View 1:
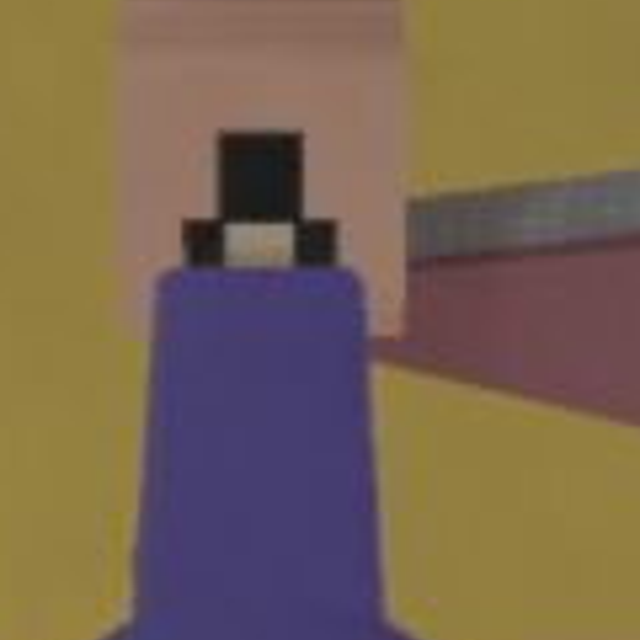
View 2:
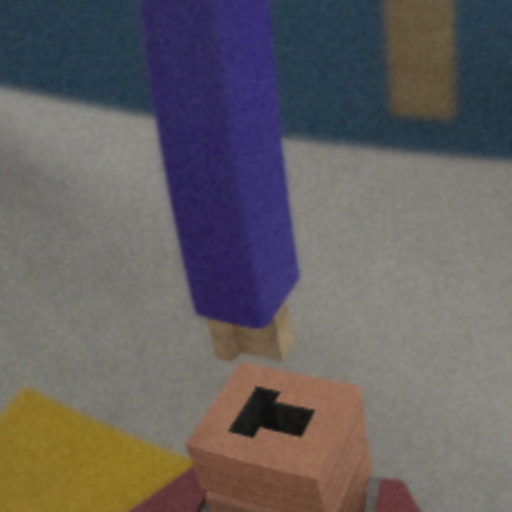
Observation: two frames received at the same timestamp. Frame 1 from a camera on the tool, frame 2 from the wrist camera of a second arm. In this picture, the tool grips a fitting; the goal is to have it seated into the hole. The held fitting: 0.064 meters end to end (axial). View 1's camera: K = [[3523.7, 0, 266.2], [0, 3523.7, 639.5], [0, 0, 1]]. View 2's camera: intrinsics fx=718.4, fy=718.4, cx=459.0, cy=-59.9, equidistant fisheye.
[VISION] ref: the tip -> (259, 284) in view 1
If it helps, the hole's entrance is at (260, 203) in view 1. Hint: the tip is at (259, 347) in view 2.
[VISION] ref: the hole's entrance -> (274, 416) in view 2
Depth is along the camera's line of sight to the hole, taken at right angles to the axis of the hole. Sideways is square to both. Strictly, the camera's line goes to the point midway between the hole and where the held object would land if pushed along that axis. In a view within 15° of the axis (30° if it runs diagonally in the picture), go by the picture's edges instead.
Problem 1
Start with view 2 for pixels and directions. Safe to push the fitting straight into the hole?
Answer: Yes. It's lined up and straight, so guide it straight in.
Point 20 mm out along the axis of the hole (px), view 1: (259, 375)
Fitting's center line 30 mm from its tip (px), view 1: (258, 592)
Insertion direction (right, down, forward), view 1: [0.00, -0.48, 0.88]
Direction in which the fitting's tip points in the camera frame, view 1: [0.00, -0.48, 0.88]
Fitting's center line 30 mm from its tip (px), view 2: (211, 53)
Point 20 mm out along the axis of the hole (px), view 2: (242, 264)
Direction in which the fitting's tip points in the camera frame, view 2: [0.02, 0.99, 0.16]
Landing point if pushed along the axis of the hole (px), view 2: (274, 416)
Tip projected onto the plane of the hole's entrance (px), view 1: (260, 203)
